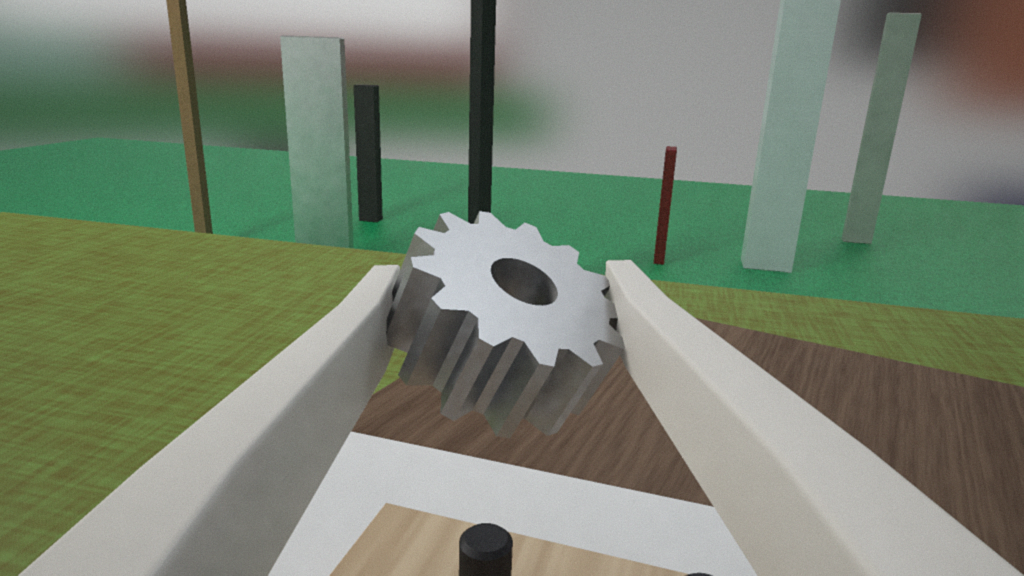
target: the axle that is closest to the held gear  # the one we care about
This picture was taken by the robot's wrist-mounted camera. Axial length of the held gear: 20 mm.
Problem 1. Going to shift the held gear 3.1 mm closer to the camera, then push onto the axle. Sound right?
No. Tilt the held gear's upper end 21° left and 16° farther from the camera, pivoting on its bottom. Then make that move, and push it straight on.
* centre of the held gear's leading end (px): (488, 350)
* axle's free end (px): (486, 536)
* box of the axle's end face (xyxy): [464, 522, 507, 551]
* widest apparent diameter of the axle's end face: 43 px
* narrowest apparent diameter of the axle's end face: 29 px
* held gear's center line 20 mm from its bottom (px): (524, 281)
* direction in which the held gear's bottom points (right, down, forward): [-0.39, 0.75, 0.53]
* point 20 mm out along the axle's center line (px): (488, 465)
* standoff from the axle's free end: 47.3 mm
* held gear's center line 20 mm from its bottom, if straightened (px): (490, 263)
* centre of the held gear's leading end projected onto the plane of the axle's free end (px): (483, 528)
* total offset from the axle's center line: 3.2 mm
